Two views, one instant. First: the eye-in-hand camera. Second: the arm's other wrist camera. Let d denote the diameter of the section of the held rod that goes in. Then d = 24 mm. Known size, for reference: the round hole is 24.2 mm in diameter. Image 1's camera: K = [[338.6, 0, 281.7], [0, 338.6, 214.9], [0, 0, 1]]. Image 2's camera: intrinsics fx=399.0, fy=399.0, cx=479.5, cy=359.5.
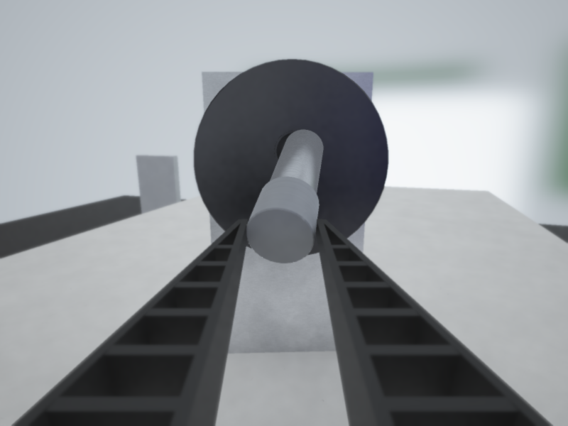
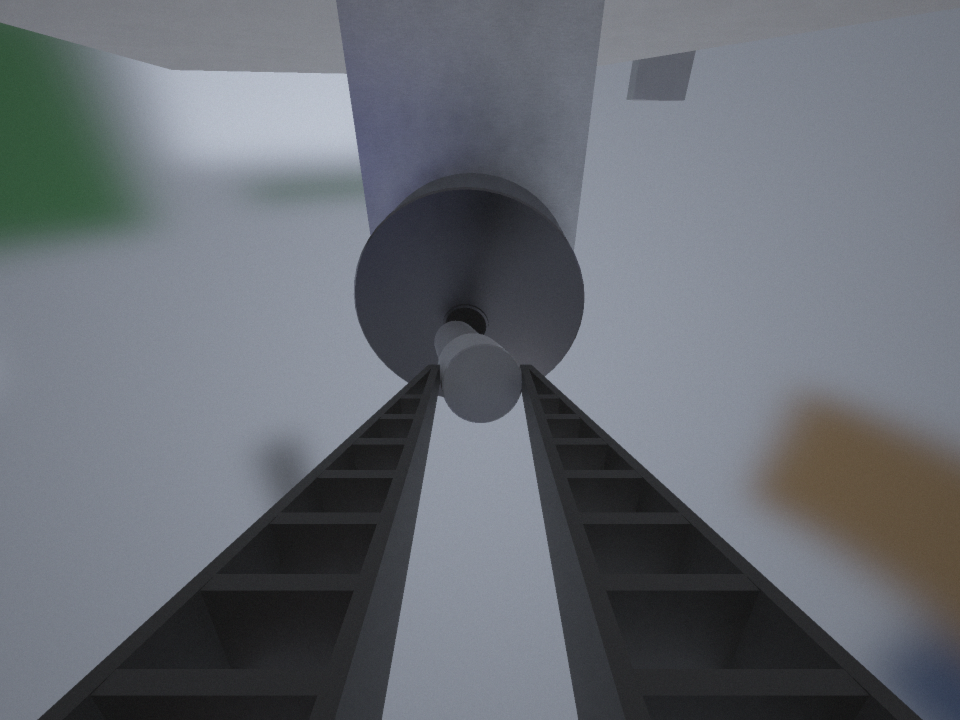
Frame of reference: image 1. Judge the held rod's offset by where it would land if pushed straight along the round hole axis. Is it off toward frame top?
Yes

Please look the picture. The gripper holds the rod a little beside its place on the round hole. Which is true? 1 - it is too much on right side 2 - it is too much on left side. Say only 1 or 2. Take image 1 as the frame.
1

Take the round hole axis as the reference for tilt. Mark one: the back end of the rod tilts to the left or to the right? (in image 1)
left

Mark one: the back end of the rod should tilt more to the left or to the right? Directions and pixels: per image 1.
right

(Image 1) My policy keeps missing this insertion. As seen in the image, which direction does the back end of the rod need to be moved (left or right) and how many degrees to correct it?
Right, 11.0 degrees

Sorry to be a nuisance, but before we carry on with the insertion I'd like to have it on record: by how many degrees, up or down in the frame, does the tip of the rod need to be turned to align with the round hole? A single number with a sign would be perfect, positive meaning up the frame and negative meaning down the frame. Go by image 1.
-20.0°
